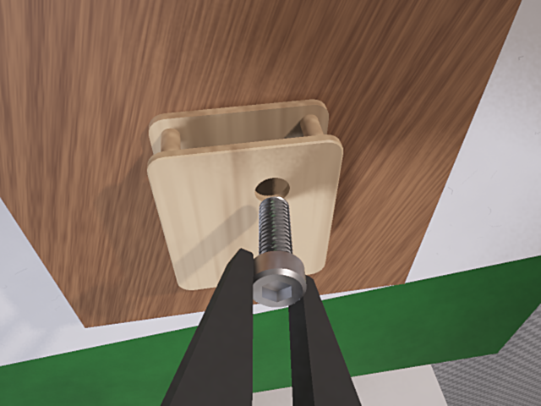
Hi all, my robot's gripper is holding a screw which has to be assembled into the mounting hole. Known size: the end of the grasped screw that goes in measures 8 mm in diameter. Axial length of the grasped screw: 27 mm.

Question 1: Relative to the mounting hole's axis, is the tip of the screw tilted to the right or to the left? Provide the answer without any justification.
Right

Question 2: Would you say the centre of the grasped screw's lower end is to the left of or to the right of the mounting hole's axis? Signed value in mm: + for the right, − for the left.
-1

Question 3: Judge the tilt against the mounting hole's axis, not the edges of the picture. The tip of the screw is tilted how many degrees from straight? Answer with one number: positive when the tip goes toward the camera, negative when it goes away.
-9°
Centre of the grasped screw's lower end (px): (274, 207)
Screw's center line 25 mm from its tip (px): (276, 283)
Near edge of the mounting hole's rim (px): (269, 178)
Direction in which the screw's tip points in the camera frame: [-0.01, -0.63, 0.78]
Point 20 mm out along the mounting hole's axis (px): (286, 252)
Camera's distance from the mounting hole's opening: 11.7 cm
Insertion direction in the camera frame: [-0.15, -0.72, 0.67]
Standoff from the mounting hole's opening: 5 mm
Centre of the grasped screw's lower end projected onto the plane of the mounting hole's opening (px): (270, 192)
